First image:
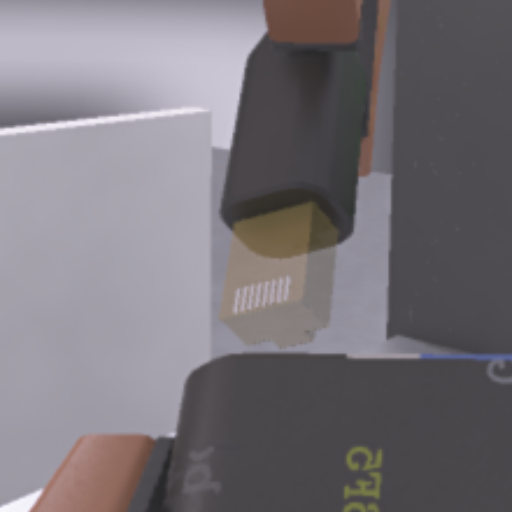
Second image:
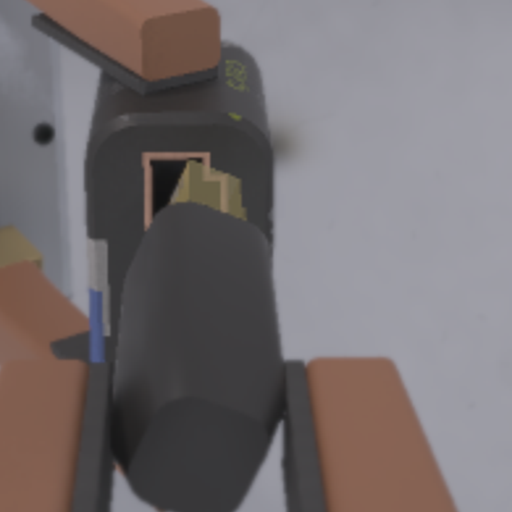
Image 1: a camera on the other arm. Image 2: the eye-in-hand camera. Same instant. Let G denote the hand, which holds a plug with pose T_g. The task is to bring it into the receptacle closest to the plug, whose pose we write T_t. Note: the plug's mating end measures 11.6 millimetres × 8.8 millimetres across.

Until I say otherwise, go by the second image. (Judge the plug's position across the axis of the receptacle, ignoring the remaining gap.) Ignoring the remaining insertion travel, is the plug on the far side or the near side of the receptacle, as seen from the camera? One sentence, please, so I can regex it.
It is on the near side.
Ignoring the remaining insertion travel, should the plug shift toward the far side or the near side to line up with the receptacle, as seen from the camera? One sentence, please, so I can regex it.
It should shift toward the far side.
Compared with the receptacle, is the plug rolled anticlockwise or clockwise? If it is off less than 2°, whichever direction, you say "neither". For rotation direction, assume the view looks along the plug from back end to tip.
clockwise
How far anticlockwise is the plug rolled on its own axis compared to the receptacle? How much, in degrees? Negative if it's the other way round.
-23
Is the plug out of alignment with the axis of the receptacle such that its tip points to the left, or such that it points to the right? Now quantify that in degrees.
0°
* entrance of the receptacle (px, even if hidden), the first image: (301, 404)
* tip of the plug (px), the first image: (273, 324)
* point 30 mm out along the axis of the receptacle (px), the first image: (323, 194)
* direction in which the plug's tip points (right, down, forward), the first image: [-0.02, 0.77, -0.64]
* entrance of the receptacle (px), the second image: (177, 199)
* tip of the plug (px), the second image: (195, 207)
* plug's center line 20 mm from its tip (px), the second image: (196, 291)
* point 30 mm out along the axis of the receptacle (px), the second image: (175, 320)
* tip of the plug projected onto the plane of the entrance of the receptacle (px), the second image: (195, 166)
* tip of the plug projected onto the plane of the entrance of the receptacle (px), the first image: (262, 414)
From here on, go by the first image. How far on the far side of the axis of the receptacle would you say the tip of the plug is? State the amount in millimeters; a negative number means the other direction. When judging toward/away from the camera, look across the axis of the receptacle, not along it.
+3.2
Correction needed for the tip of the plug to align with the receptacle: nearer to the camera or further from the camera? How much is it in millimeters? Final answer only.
3.2 mm nearer
